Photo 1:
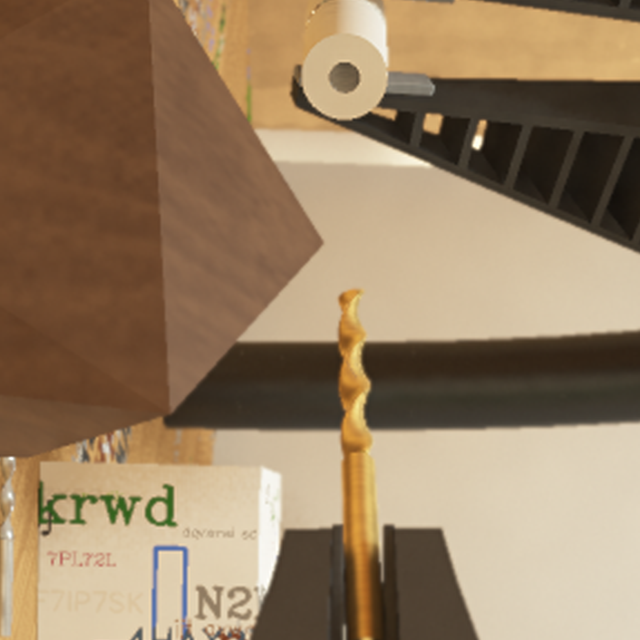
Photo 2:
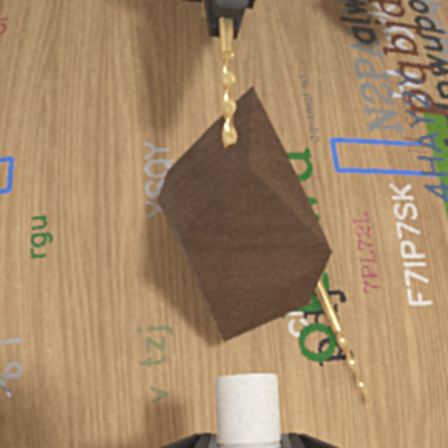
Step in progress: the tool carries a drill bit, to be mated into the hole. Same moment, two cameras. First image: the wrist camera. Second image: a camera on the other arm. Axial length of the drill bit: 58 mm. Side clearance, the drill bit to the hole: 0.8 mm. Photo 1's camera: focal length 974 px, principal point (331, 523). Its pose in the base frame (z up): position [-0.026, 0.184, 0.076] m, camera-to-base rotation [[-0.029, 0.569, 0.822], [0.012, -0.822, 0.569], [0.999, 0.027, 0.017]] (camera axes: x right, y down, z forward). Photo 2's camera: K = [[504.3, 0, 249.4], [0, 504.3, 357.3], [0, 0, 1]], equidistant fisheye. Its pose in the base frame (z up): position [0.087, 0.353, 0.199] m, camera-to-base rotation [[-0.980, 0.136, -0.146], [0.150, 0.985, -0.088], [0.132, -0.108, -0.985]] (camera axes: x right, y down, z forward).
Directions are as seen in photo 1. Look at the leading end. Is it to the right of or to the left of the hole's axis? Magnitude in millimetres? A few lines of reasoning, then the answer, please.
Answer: Leading end at (350, 295), hole at (344, 77)
Gap along the axis ≈ 61.3 mm
Pushed straight in, it lands at (352, 86)
Its miss has a component of 8.1 px to the right
Scale that way ≈ 5.63 px/mm
Offset = 8.1 / 5.63 = 1.4 mm
Answer: 1.4 mm right
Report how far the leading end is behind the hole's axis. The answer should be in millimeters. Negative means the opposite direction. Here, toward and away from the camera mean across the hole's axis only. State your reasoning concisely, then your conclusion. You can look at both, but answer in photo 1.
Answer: Photo 1: leading end at (350, 295), hole at (344, 77)
Photo 2: leading end at (230, 146), hole at (245, 376)
Let g be the gap along the axis, d the offset away from photo 1's camera, and s the offset to the right in photo 1
s ≈ 1.4 mm
In photo 1 it looks 27.0 mm out along the axis: 0.42 g + 0.91 d - 0.01 s = 27.0
In photo 2 it looks 61.2 mm out along the axis: 1.0 g + 0.01 d + 0.07 s = 61.2
Solving: g = 61.1 mm, d = 1.5 mm
Answer: 1.5
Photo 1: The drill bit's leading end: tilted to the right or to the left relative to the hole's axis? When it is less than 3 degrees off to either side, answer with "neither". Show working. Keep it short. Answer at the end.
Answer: Leading end at (350, 295)
50 mm back along its center line: (363, 586)
If it were straight, that would be at (348, 586)
The difference has a component of 14.5 px to the right
At about 9.66 px/mm, that's 14.5 / 9.66 = 1.5 mm
Its rear end leans asin(1.5 / 50) = 2° that way, so its leading end points to the left
Answer: neither
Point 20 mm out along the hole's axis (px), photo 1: (343, 134)
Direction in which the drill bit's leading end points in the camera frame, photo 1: [-0.01, -0.76, 0.65]
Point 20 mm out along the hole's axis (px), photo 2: (242, 295)
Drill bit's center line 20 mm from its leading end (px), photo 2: (228, 87)
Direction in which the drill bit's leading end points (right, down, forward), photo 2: [0.04, 1.00, -0.08]
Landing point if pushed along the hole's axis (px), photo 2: (240, 376)
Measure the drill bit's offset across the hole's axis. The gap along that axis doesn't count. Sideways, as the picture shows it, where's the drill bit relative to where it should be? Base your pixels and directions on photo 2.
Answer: Too far left
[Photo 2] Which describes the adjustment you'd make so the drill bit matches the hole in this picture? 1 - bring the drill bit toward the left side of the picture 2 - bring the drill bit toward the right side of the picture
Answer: 2
